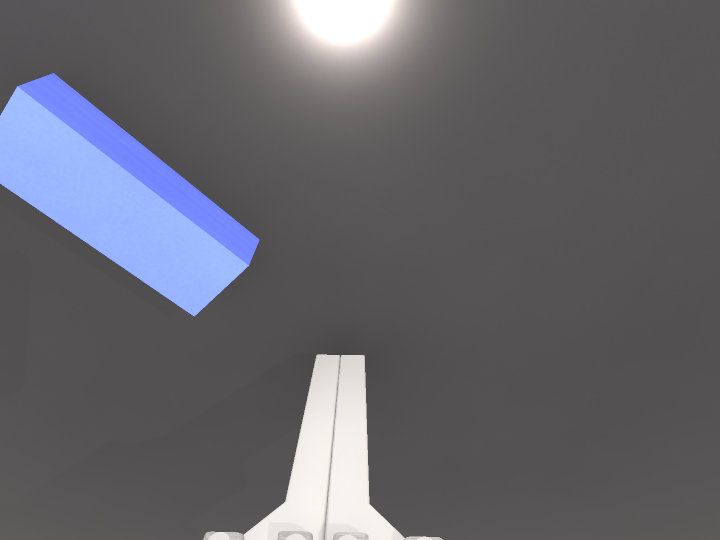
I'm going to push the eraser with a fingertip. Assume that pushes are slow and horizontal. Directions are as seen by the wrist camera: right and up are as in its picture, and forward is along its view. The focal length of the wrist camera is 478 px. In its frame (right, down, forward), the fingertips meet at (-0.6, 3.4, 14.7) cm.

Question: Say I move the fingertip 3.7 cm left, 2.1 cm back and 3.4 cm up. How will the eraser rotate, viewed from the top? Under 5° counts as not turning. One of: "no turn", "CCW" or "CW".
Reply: no turn

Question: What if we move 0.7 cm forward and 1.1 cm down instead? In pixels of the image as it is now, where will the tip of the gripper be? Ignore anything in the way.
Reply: (342, 410)
